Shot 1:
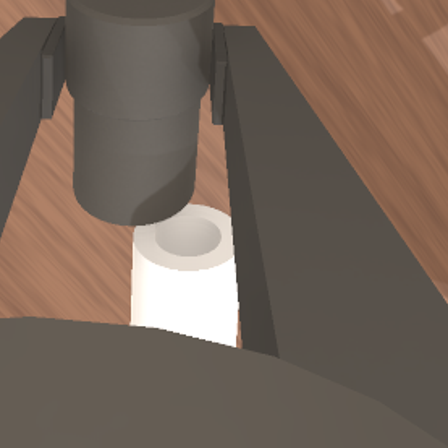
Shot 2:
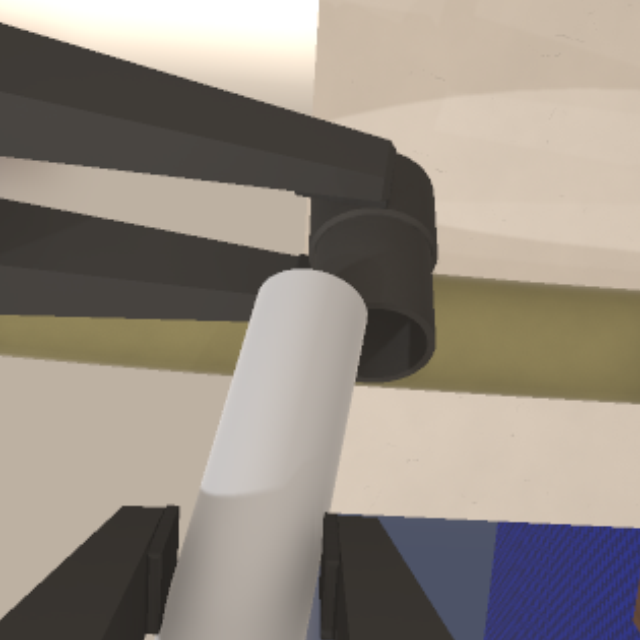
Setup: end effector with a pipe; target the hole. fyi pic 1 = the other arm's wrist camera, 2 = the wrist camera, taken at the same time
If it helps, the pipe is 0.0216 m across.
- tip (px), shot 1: (188,235)
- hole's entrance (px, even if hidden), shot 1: (134,182)
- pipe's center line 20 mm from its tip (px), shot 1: (183,323)
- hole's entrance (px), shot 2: (373,344)
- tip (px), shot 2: (312,309)
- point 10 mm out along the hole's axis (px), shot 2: (373,383)
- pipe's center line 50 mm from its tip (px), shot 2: (257,534)
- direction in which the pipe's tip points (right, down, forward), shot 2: [0.13, -0.76, 0.63]
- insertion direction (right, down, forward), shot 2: [0.00, -0.78, 0.62]
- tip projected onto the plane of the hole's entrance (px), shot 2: (312,303)
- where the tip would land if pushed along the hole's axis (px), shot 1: (188,228)
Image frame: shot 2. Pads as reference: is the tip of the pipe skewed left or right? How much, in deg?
right, 8°
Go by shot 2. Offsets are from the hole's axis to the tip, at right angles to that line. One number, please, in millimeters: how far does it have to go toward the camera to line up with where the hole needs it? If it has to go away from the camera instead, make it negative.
-12 mm
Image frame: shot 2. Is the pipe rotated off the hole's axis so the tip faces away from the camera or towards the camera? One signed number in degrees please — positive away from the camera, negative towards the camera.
1
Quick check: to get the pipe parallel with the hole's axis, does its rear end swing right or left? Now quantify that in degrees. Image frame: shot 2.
right, 8°
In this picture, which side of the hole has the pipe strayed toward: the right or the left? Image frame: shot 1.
It has strayed toward the right.
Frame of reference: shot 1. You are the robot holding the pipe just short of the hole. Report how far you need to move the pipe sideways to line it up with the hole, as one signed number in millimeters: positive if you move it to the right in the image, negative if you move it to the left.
-11 mm
